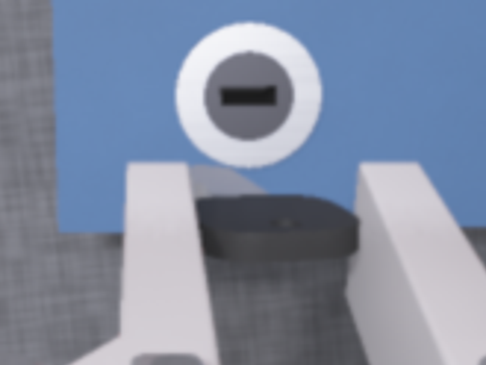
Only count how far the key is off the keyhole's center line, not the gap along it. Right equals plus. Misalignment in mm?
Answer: -9.1 mm
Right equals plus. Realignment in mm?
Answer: 9.1 mm
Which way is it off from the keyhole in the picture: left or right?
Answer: Left
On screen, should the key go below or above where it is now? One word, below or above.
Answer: above
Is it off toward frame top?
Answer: No
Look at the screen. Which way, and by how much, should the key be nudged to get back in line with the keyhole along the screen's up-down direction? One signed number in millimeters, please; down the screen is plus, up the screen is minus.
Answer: -10.9 mm
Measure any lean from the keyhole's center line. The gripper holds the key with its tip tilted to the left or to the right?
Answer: The tip is tilted to the left.
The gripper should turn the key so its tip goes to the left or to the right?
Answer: So the tip goes to the right.
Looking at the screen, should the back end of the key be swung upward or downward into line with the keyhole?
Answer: upward
